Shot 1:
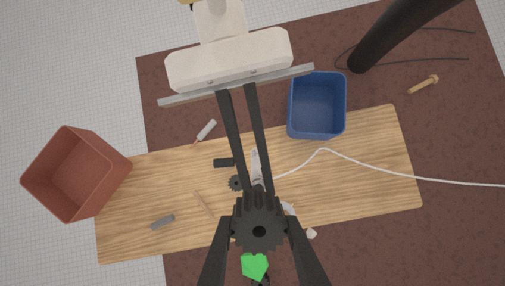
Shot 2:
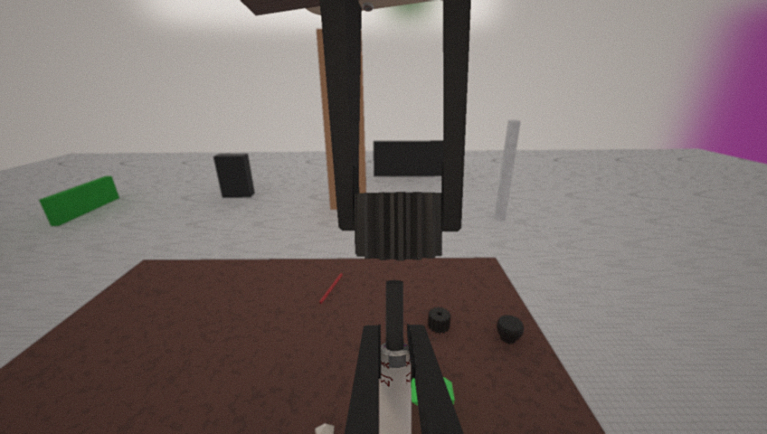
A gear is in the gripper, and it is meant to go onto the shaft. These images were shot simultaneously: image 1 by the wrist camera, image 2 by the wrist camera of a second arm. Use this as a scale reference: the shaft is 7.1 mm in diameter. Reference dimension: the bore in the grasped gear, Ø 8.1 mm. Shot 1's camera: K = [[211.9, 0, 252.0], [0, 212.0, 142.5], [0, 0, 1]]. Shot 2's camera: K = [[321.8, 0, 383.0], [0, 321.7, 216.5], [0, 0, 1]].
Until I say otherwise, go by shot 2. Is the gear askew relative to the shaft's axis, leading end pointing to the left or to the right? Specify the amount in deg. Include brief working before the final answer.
Leading end at (398, 253)
20 mm back along its center line: (398, 202)
If it were straight, that would be at (398, 202)
The difference has a component of 0.0 px to the right
At about 2.57 px/mm, that's 0.0 / 2.57 = 0.0 mm
Its rear end leans asin(0.0 / 20) = 0° that way
Answer: 0°
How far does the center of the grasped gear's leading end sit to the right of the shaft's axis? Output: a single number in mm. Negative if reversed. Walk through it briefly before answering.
Leading end at (398, 253), shaft at (394, 282)
Gap along the axis ≈ 11.7 mm
Pushed straight on, it lands at (398, 283)
Its miss has a component of 4.2 px to the right
Scale that way ≈ 2.52 px/mm
Offset = 4.2 / 2.52 = 1.7 mm
Answer: 1.7
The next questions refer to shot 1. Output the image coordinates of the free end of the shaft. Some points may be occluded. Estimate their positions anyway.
(260, 203)
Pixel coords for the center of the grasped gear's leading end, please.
(257, 209)
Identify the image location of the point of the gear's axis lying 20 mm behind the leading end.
(259, 227)
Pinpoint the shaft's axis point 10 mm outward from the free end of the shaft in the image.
(260, 210)
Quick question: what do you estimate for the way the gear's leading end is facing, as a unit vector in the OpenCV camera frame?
[-0.01, -0.25, 0.97]
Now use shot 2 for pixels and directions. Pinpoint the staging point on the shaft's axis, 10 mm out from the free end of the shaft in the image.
(394, 257)
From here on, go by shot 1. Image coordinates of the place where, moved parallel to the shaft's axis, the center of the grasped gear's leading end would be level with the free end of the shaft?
(257, 200)
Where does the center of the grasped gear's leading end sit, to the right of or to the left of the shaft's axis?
Left
